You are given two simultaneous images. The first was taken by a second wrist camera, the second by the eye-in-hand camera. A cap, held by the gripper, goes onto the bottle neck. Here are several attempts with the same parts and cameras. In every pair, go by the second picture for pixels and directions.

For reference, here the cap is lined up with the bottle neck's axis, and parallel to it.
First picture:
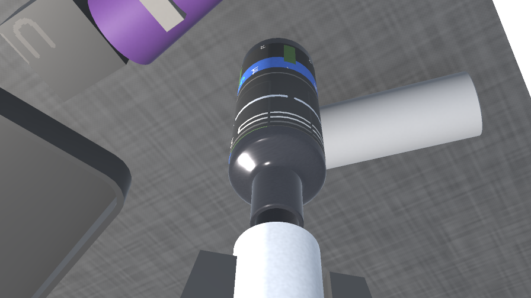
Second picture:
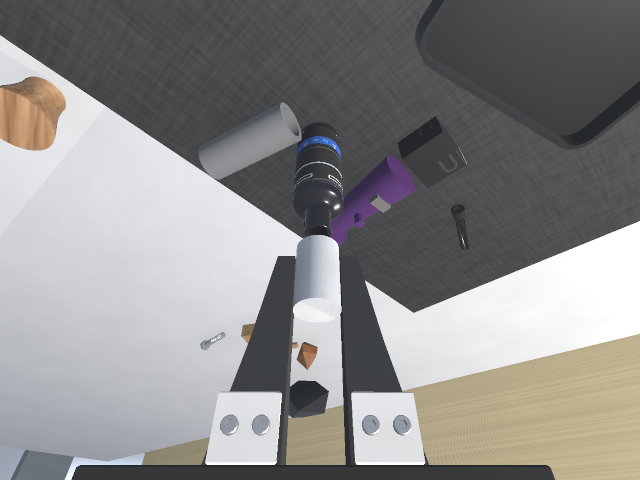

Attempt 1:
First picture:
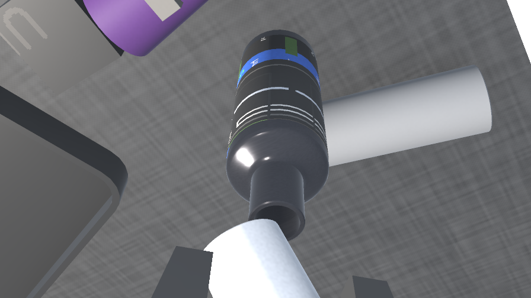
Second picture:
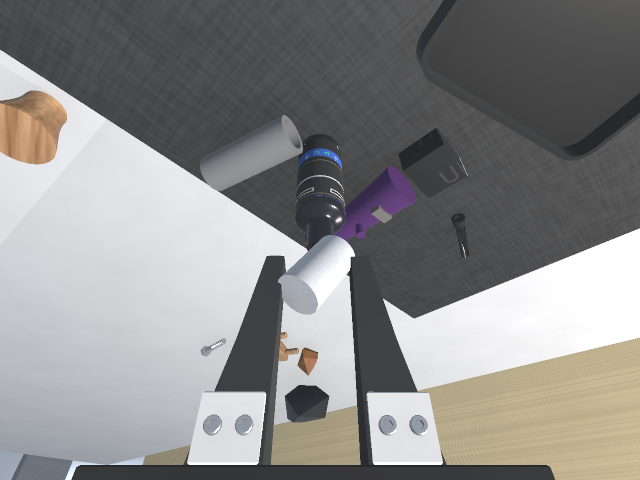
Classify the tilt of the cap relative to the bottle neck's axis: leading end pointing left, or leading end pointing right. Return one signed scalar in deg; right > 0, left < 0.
31.0
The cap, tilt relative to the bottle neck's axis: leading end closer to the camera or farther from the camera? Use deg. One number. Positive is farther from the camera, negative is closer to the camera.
14.7
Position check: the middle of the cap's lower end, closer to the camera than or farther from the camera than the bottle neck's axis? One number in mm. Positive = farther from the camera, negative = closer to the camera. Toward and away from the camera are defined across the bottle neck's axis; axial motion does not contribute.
-2.7

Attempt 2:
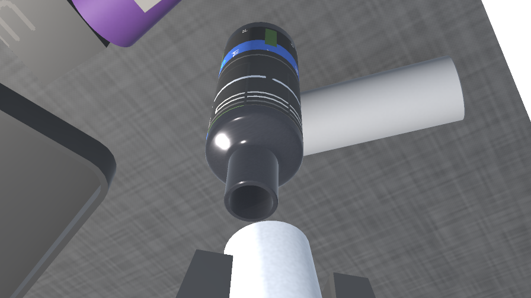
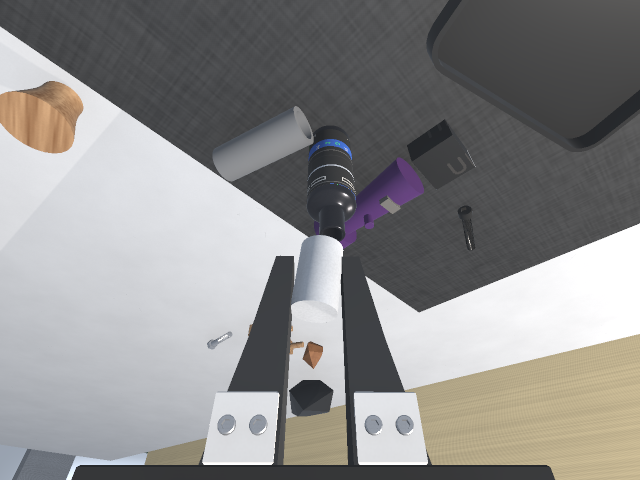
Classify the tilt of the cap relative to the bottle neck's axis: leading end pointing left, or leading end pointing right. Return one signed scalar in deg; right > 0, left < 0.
6.3
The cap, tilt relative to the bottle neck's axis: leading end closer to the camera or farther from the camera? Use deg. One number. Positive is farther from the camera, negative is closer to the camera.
-3.1
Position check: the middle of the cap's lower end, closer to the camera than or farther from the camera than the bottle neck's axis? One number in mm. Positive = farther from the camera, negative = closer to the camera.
-3.5

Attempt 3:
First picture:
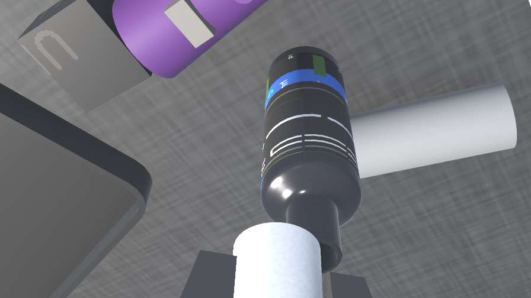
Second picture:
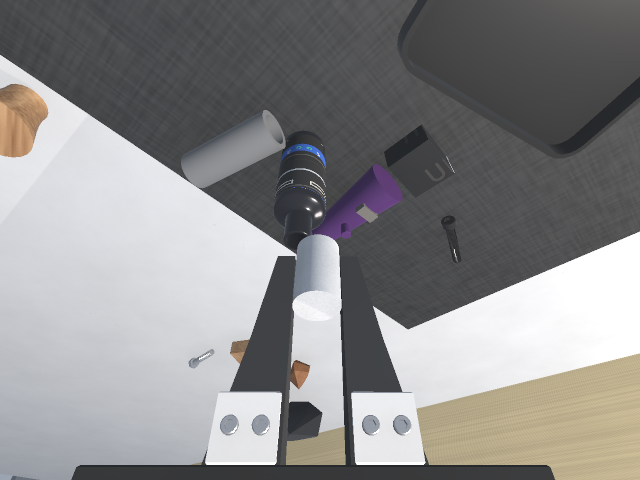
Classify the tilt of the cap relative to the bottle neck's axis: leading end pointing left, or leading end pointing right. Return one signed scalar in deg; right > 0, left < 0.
0.4
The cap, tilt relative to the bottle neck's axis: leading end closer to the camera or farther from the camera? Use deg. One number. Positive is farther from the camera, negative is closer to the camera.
3.5
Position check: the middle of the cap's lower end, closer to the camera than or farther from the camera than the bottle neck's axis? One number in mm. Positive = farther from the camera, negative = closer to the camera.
2.5

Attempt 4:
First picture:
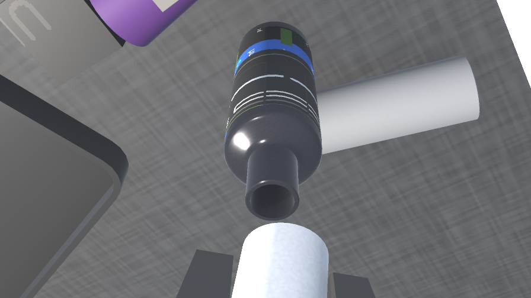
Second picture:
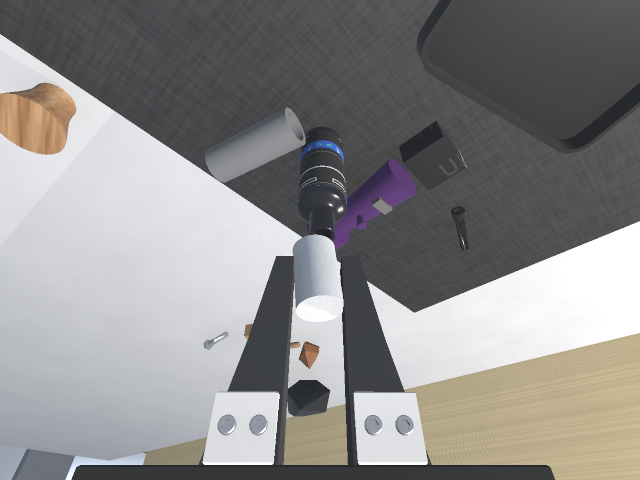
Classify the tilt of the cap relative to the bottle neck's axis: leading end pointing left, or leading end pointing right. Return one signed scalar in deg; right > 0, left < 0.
-5.7
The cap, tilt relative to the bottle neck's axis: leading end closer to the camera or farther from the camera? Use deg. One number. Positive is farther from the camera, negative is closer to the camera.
2.0
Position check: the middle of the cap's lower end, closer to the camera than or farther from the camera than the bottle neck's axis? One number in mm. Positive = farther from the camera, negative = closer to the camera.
-3.8
